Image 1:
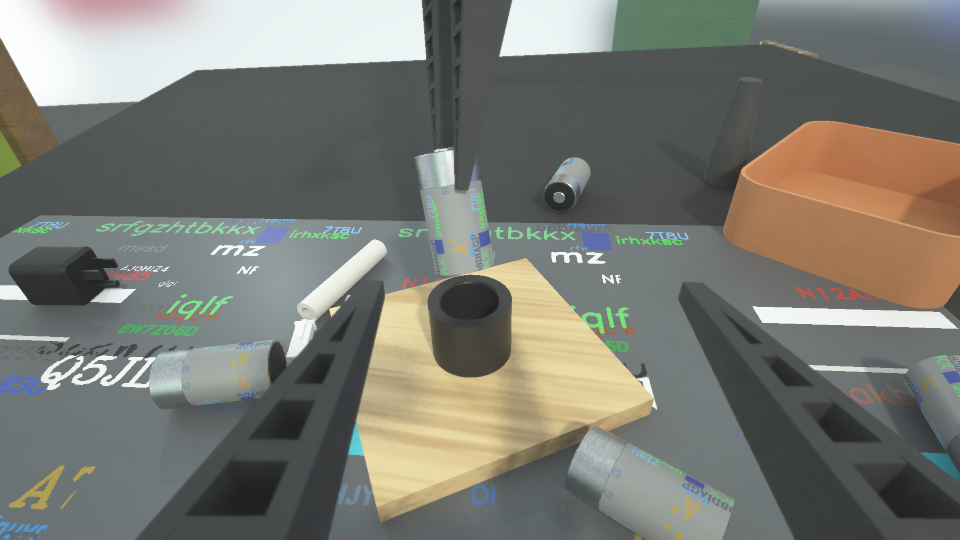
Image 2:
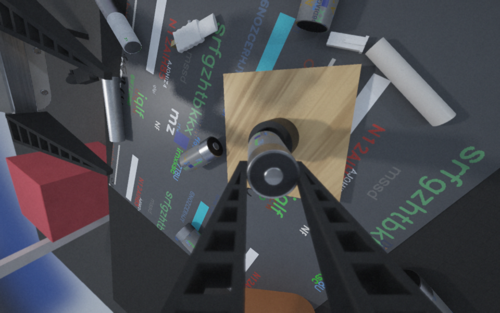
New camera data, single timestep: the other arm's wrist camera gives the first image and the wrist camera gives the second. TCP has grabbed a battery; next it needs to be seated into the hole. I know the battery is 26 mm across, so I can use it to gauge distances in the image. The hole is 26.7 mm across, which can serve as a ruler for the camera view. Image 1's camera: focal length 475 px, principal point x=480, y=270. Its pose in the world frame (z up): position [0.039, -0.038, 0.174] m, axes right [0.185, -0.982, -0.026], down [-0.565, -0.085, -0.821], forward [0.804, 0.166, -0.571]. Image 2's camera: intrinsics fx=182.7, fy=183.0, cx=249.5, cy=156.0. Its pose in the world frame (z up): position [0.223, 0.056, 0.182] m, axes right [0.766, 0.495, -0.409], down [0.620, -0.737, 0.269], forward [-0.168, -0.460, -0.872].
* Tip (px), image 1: x=465, y=268
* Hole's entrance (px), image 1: x=469, y=299
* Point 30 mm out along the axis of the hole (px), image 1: x=467, y=242
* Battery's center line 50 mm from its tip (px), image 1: x=444, y=152
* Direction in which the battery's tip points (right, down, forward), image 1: [0.16, 0.97, 0.20]
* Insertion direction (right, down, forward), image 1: [0.03, 0.82, 0.57]
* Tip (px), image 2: x=265, y=148
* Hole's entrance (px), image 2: x=269, y=144
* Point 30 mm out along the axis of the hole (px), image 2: x=255, y=153
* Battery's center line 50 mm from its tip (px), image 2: x=273, y=175
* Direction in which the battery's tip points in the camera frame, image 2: [0.00, -0.31, 0.95]
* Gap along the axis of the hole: 15.8 mm
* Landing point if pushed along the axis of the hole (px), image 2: x=271, y=143
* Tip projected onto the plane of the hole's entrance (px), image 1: x=466, y=296
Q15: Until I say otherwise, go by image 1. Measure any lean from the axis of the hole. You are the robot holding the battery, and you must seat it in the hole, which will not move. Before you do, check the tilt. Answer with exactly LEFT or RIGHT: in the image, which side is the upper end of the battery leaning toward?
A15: LEFT
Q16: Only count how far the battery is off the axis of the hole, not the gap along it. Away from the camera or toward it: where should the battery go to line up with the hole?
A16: Toward it
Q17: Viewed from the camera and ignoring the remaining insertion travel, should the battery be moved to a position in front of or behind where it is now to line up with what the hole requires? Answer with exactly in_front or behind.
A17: in_front
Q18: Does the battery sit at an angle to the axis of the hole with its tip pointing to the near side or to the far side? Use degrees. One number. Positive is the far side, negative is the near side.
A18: -23
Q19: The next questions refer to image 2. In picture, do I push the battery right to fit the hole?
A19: No
